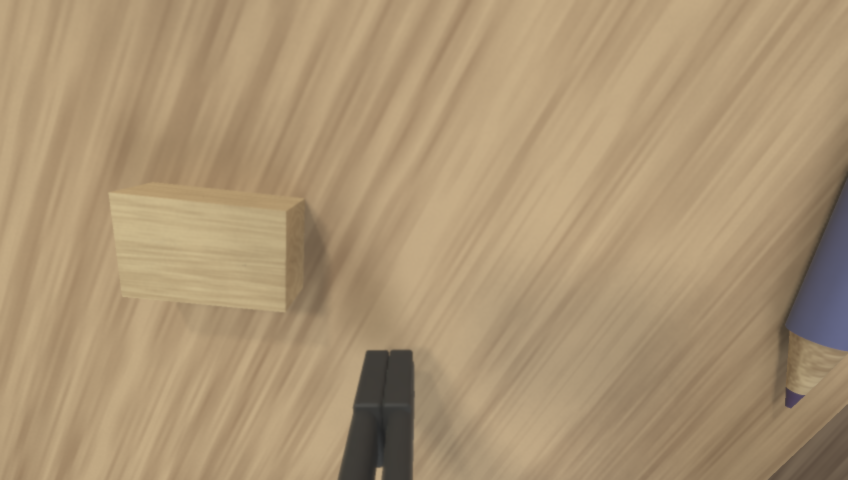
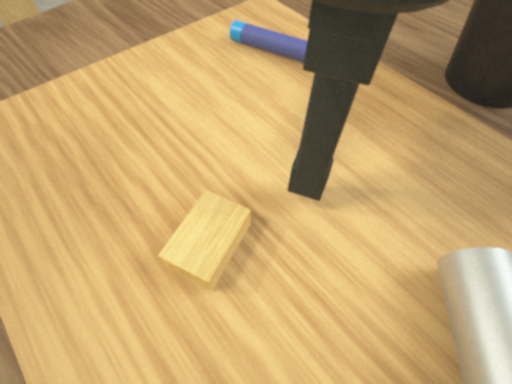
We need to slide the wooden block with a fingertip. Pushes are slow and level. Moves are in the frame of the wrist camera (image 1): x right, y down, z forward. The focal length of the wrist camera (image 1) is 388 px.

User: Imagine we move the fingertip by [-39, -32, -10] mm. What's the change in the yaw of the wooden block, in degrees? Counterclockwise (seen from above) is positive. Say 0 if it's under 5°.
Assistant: 0

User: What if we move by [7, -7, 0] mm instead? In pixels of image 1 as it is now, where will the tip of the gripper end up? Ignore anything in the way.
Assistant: [412, 353]

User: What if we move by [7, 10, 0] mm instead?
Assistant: [413, 411]

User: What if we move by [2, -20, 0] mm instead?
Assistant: [397, 310]

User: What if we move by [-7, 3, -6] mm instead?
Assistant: [363, 394]
